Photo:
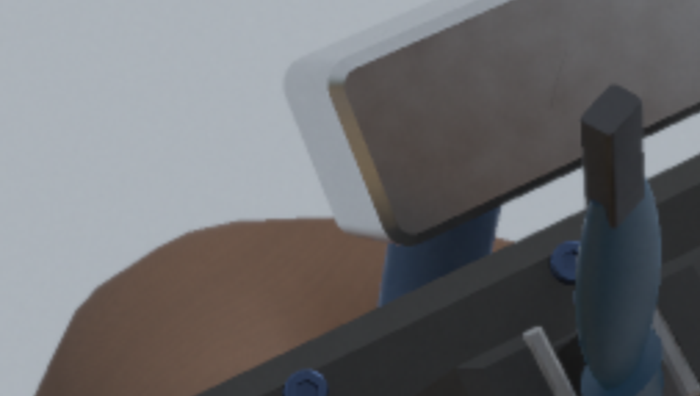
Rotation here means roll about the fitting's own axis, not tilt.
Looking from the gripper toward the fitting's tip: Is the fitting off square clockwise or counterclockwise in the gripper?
Clockwise

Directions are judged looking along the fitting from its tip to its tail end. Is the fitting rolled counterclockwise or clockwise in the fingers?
Counterclockwise

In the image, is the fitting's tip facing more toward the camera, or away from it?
Toward
